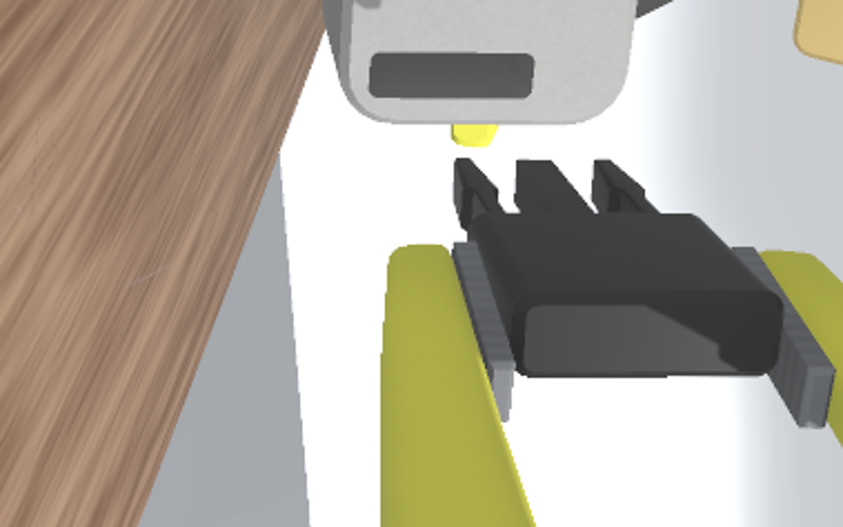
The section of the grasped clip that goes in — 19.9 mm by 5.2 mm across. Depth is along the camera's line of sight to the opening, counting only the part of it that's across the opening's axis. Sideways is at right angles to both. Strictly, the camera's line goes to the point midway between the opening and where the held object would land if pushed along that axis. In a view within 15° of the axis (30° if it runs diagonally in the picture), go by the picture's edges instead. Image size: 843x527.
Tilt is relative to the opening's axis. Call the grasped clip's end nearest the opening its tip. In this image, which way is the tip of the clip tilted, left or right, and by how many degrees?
Left, 4 degrees

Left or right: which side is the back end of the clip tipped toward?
Right

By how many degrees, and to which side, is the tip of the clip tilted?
4° to the left

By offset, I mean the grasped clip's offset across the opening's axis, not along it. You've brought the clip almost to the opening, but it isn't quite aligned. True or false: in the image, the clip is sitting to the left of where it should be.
False

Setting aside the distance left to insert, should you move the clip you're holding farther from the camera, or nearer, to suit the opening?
Nearer

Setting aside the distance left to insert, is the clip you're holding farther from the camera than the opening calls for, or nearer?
Farther

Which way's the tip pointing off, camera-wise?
Away from the camera.
